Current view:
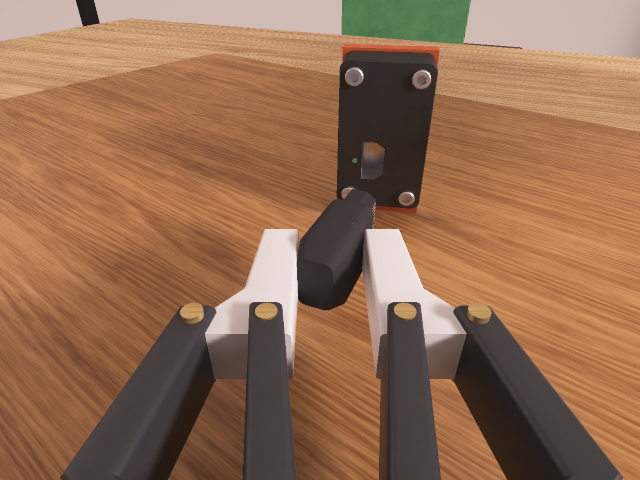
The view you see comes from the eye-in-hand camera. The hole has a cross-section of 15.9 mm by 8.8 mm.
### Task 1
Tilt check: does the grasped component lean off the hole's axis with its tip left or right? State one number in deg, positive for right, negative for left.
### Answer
13
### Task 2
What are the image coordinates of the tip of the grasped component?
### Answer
[363, 211]
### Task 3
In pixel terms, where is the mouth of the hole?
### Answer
[372, 161]
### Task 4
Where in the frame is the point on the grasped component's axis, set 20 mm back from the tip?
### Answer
[341, 243]
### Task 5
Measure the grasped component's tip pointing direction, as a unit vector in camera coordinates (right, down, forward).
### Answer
[0.38, -0.51, 0.77]
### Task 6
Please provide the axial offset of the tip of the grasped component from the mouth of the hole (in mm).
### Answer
40.9 mm
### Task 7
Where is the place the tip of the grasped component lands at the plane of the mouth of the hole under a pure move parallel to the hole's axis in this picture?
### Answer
[370, 160]
